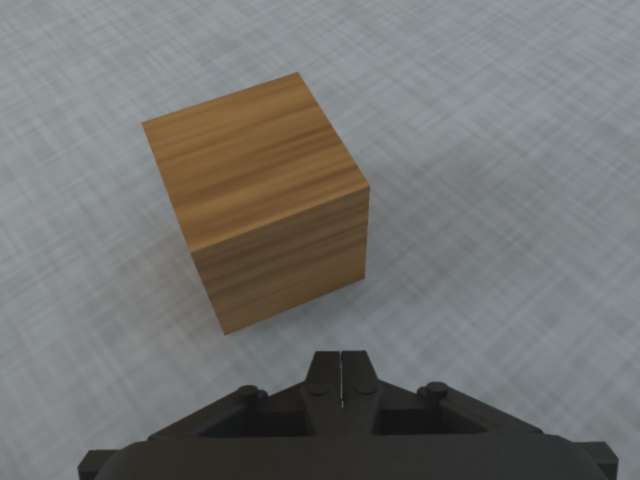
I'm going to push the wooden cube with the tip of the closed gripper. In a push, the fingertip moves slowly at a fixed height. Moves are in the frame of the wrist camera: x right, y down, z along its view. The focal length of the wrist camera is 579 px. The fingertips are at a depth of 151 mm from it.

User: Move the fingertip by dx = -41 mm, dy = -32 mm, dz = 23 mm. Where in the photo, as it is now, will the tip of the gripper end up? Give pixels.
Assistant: [200, 249]

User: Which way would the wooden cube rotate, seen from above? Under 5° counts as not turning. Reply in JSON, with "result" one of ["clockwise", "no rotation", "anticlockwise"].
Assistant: {"result": "clockwise"}
